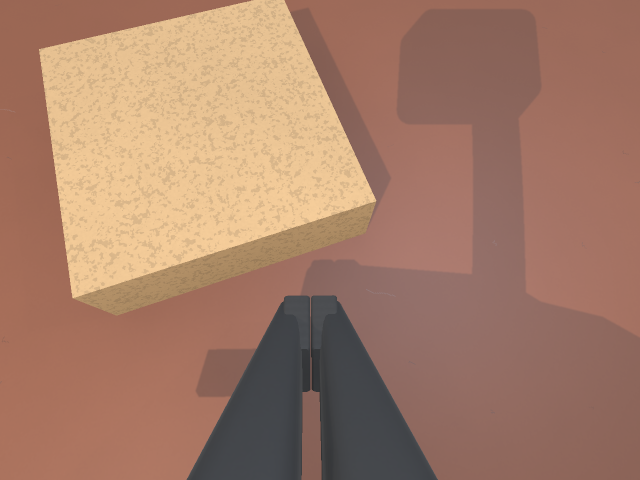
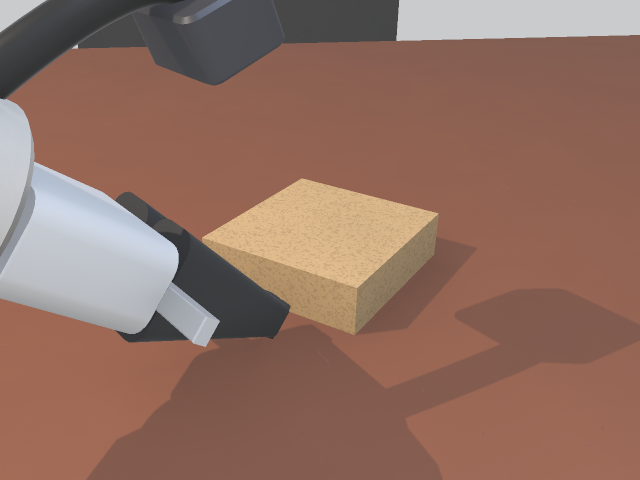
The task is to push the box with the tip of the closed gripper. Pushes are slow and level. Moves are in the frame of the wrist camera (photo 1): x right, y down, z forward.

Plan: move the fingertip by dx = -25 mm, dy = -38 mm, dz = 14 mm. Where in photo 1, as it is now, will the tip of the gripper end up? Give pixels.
(233, 190)

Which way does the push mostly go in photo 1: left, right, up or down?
up

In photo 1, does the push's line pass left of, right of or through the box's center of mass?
Through it

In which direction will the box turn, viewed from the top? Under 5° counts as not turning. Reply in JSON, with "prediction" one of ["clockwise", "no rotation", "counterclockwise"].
{"prediction": "no rotation"}
